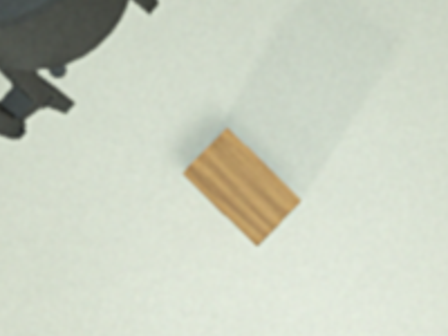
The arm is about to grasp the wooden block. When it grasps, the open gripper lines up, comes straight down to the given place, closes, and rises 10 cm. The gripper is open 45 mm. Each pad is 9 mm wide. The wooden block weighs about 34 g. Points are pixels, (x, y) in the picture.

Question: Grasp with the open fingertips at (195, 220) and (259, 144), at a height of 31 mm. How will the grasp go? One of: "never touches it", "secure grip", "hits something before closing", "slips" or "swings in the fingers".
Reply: secure grip
